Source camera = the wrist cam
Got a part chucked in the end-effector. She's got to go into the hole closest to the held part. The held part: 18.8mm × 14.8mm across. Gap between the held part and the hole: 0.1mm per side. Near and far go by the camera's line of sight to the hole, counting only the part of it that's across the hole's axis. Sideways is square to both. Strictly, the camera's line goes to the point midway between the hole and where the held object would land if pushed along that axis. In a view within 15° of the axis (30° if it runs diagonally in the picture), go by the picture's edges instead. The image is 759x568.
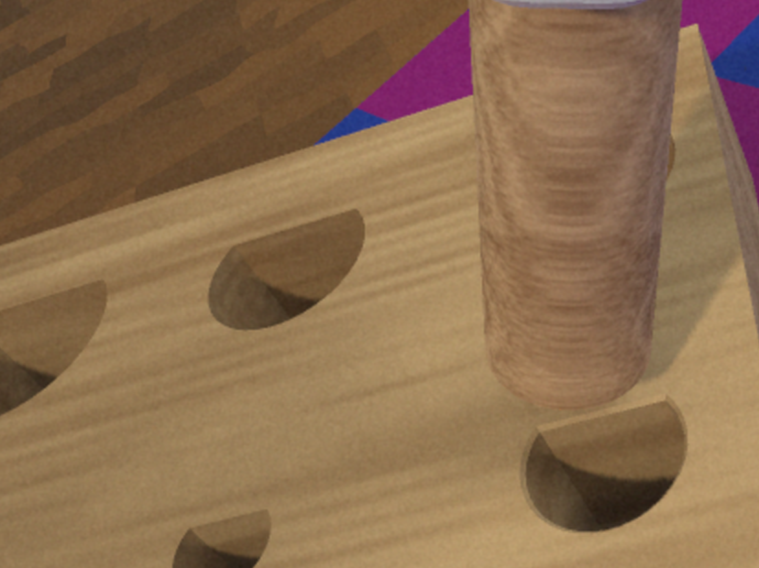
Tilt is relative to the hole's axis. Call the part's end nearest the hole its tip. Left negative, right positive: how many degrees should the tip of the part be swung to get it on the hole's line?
20°

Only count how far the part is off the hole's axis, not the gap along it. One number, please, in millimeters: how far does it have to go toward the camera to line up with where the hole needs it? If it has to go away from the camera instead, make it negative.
+8.0 mm

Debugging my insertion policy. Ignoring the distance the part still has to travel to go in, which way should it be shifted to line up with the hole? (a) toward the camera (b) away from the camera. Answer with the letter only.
a

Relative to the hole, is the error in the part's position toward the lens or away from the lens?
Away from the lens

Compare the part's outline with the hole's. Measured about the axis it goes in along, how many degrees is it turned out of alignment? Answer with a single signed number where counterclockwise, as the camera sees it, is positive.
-2 degrees
